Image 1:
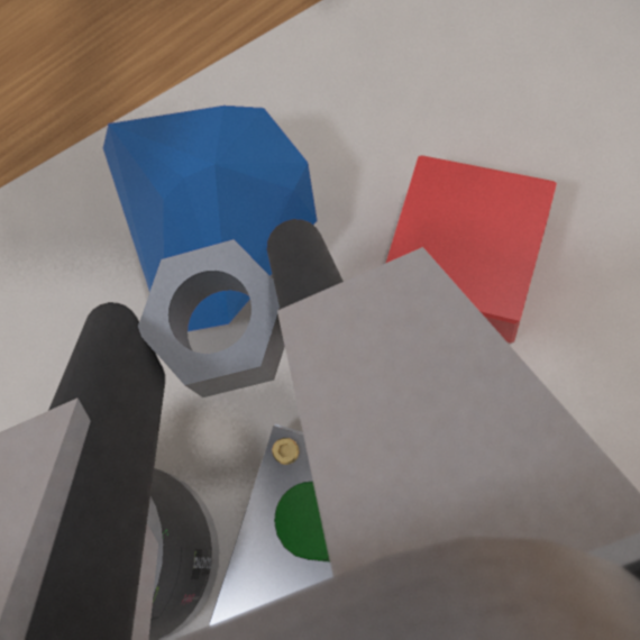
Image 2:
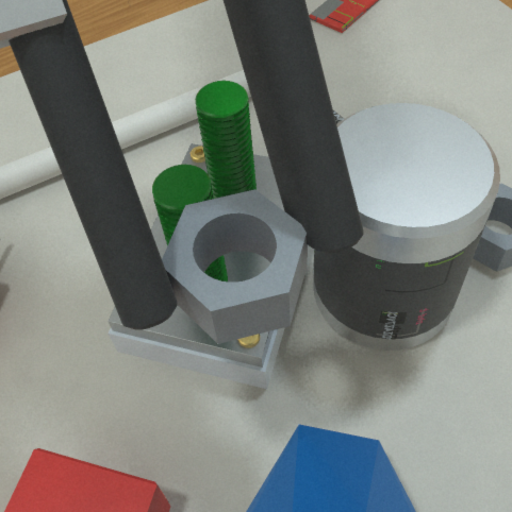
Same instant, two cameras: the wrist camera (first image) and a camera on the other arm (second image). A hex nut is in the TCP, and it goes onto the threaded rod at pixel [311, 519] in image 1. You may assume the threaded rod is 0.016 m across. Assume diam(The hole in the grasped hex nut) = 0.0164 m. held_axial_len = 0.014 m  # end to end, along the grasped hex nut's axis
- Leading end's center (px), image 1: (226, 329)
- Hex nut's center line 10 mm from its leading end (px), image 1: (214, 316)
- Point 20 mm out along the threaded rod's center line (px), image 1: (294, 514)
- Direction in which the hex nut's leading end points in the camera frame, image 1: [0.25, 0.26, 0.93]
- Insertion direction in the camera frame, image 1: [0.25, 0.26, 0.93]
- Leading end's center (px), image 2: (239, 282)
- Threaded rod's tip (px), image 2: (181, 185)
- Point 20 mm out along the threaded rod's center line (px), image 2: (168, 130)
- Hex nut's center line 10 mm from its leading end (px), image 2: (236, 256)
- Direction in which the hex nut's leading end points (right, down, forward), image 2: [0.06, 0.60, 0.80]
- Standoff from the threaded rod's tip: 11 mm
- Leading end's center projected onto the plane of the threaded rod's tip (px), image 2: (243, 307)
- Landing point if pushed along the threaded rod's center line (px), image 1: (238, 341)

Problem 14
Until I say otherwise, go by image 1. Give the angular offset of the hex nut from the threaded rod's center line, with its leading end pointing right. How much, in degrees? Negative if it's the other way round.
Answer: 0

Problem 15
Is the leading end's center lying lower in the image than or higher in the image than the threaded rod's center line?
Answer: Higher

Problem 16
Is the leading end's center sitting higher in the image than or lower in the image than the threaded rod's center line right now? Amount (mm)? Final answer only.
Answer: Higher, 38 mm

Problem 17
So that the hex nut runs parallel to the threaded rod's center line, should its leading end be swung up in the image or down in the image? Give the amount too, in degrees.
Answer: 0 degrees

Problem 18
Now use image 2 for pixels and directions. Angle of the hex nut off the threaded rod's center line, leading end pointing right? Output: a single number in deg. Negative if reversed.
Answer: 0

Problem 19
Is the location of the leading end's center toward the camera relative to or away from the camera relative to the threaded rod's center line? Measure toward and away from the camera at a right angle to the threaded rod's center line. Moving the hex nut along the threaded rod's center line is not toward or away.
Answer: Toward

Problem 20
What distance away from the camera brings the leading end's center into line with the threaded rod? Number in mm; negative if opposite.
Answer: 39
